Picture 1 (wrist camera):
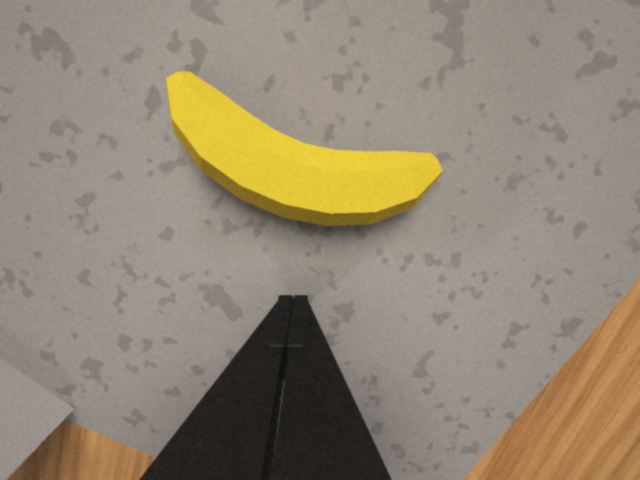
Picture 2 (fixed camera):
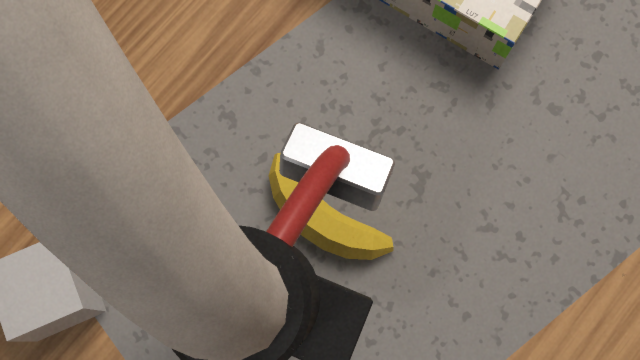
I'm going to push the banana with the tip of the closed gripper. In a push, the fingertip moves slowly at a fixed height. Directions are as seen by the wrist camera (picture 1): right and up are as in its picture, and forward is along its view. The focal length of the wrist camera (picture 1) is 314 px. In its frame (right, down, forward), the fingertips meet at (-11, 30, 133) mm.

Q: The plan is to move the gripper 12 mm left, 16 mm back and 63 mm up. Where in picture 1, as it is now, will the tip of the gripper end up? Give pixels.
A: (257, 150)

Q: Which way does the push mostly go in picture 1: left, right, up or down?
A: up

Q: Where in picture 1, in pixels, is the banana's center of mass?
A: (297, 167)

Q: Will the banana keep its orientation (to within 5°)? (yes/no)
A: no
